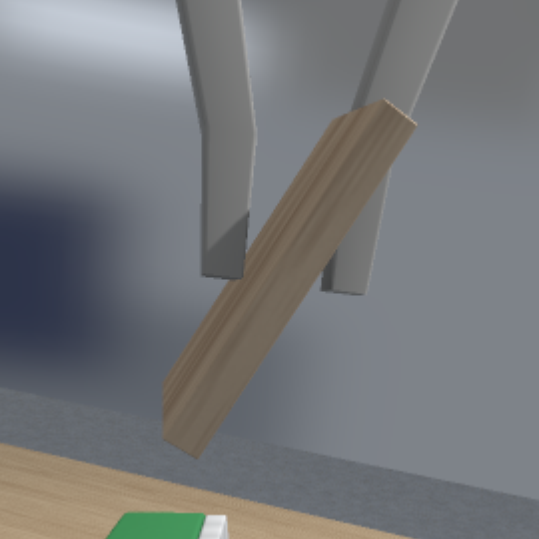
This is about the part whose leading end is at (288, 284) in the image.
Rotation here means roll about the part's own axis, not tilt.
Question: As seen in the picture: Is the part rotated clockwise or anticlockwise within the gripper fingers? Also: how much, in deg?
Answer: 27 degrees clockwise
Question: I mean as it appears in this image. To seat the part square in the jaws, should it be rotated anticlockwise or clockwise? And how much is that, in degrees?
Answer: 27 degrees anticlockwise
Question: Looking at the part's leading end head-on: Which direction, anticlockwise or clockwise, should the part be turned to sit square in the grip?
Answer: Anticlockwise
